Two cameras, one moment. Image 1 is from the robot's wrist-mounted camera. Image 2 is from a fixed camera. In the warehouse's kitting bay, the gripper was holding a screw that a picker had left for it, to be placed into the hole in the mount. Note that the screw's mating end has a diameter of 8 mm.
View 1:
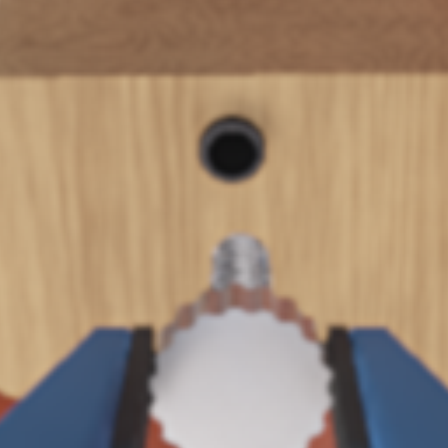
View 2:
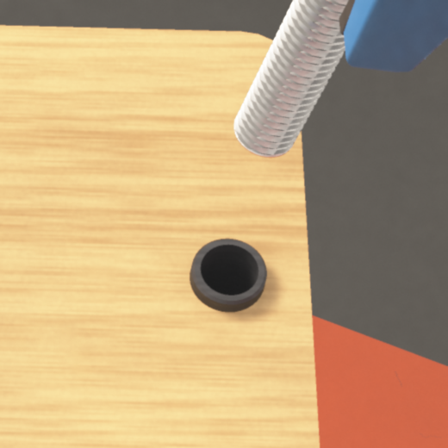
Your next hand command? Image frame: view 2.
Tilt the screw's rear end 9° left and 4° closer to the camera, pivoting on its tip. Then guide it straight in.
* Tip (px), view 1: [240, 259]
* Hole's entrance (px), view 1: [232, 154]
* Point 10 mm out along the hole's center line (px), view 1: [234, 181]
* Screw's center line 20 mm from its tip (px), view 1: [240, 313]
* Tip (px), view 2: [263, 132]
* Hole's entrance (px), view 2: [229, 269]
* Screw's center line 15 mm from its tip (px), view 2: [302, 57]
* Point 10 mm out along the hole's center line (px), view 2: [238, 234]
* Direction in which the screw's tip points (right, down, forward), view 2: [-0.17, 0.47, 0.87]
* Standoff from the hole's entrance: 34.8 mm
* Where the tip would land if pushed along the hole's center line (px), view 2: [229, 269]
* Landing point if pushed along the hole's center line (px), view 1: [232, 154]
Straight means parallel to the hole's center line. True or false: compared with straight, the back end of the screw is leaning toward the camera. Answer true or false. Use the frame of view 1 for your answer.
true
